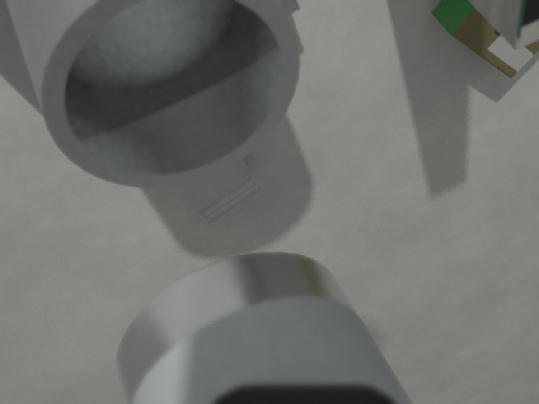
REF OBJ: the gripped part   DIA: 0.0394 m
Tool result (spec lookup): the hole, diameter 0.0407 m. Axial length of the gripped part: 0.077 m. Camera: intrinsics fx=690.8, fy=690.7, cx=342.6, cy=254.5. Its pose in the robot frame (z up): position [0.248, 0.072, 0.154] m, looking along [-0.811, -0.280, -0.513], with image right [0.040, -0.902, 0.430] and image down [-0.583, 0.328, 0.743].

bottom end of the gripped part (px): (231, 329)
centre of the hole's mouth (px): (180, 93)
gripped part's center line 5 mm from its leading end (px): (241, 351)
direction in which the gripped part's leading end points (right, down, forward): [-0.43, -0.67, 0.60]
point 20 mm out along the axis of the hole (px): (216, 166)
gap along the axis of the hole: 41.3 mm
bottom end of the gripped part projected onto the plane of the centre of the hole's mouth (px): (160, 165)

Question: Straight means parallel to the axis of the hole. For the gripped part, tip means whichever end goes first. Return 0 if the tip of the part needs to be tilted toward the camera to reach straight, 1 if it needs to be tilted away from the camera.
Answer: 0

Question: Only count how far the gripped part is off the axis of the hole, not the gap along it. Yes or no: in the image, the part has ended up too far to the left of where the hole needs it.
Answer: Yes

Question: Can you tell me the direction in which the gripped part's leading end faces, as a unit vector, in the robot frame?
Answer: [-0.11, 0.00, -0.99]

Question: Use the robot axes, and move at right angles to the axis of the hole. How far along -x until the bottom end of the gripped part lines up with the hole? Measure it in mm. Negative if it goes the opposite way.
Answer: -16.5

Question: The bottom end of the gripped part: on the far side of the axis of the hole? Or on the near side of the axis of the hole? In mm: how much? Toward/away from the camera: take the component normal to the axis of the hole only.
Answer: far side, 15.3 mm
